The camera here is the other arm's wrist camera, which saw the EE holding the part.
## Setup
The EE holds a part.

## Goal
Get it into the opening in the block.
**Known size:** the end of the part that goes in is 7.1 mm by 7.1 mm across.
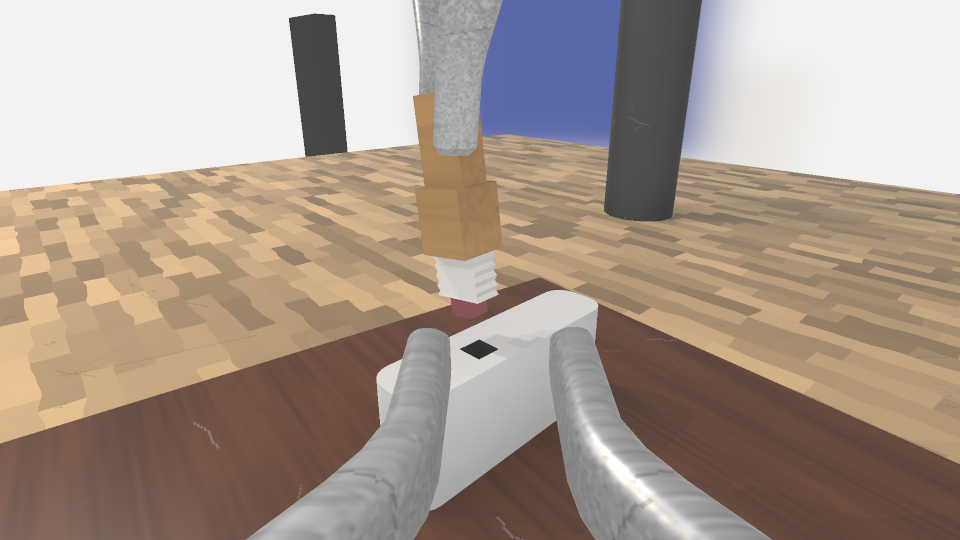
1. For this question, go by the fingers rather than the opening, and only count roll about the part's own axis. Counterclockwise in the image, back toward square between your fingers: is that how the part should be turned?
No

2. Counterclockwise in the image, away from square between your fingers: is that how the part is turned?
Yes

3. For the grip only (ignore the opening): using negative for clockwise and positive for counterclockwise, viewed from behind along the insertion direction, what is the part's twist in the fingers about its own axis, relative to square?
32°

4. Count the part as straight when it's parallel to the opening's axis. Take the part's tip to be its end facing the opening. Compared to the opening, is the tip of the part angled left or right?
Right.

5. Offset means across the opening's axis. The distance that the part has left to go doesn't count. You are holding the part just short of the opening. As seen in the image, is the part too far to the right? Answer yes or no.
No

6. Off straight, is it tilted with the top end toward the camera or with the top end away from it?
Top away

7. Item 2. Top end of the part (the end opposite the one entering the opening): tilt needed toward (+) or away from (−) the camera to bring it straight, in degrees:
6°

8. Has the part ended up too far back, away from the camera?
Yes
